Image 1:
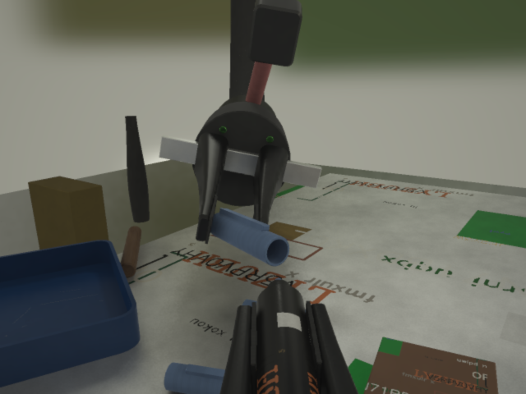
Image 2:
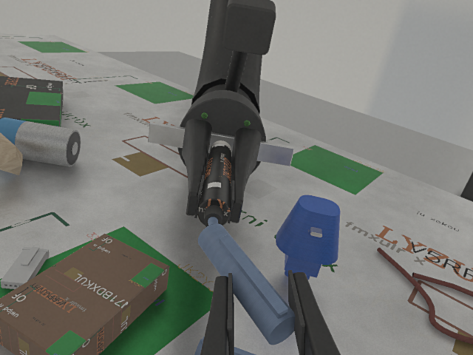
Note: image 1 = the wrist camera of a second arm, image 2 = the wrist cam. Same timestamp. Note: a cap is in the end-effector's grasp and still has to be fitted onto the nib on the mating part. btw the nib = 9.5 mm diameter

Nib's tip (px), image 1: (278, 281)
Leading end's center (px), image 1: (277, 251)
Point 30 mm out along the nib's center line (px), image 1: (275, 243)
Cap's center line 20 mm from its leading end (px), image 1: (251, 239)
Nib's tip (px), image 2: (212, 227)
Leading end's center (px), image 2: (211, 235)
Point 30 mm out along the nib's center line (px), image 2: (208, 264)
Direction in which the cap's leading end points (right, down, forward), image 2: [-0.52, -0.51, 0.69]
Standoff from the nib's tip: 1.50 cm
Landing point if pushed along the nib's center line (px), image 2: (213, 218)
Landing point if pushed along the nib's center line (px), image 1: (279, 271)

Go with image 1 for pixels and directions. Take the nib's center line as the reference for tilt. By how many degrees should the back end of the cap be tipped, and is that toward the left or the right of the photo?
33.3°, toward the right.

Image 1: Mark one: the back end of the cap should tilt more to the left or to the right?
right

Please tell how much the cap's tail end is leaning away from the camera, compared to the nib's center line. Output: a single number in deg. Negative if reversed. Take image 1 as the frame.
6.9

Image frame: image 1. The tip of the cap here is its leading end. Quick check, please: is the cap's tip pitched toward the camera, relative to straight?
Yes

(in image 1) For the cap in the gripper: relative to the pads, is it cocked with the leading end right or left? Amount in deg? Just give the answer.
29.8° right

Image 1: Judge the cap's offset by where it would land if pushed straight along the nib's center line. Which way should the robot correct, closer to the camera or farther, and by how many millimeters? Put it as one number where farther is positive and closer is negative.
+4.0 mm

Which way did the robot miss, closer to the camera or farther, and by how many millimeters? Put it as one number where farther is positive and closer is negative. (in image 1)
-4.0 mm
